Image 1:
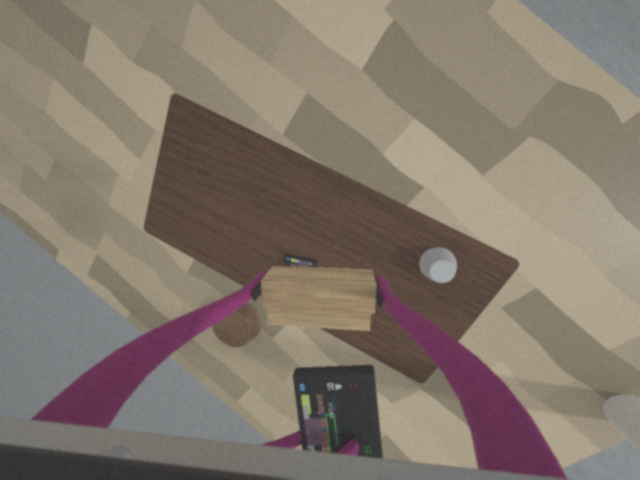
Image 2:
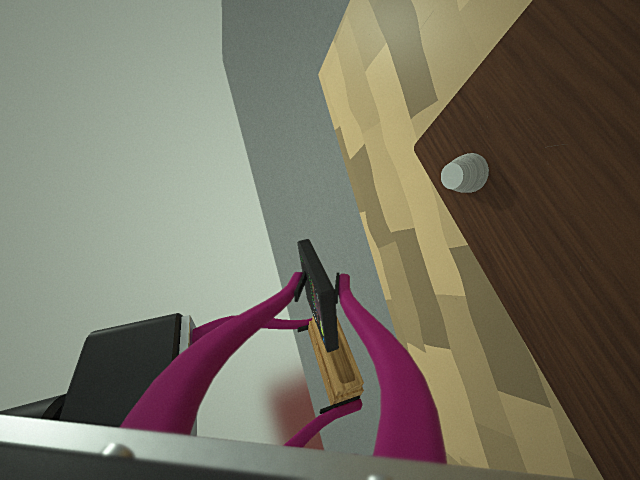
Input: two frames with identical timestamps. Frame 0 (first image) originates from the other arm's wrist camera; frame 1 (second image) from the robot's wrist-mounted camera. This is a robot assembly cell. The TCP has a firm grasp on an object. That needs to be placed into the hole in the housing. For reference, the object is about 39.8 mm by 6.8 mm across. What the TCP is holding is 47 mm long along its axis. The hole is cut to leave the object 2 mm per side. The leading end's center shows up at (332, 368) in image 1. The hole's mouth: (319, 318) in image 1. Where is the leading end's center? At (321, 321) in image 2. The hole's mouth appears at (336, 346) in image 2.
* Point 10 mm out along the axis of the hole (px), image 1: (319, 335)
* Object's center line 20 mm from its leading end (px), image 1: (337, 406)
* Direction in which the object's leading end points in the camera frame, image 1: [-0.11, -0.99, -0.09]
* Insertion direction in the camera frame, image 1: [0.00, -0.97, -0.25]
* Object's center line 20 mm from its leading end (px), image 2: (318, 299)
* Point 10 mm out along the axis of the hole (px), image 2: (338, 338)
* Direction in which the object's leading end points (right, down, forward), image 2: [0.08, 0.79, 0.61]
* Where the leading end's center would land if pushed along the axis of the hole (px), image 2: (318, 338)
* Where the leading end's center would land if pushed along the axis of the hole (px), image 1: (333, 330)
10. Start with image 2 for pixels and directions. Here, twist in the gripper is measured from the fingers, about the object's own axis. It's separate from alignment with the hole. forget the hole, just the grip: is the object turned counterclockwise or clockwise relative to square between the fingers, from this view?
counterclockwise
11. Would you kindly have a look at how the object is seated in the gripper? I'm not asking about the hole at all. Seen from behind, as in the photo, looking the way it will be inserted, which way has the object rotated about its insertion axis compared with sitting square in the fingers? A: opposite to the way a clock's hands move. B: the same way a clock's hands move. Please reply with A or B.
A
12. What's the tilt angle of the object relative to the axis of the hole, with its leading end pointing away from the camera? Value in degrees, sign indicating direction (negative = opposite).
-1.9
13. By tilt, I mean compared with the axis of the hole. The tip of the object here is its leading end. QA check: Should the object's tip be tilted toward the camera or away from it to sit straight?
The tip should be tilted 1.9° away from the camera.
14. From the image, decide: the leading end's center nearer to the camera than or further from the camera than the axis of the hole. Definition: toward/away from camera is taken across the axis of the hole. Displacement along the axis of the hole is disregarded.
Further
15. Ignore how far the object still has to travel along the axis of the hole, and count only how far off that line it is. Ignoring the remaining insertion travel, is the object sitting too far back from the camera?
Yes.
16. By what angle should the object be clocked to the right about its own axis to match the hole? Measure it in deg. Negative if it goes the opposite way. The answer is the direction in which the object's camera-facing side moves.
-0.3
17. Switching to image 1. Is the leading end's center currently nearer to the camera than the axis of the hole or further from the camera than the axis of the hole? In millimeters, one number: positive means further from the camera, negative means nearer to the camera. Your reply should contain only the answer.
-10.1
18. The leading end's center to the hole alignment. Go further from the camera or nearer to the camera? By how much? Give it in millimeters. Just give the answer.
10.1 mm further
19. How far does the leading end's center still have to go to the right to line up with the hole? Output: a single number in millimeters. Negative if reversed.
-6.9
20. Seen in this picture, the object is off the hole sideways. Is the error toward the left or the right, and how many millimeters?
Toward the right, 6.9 mm
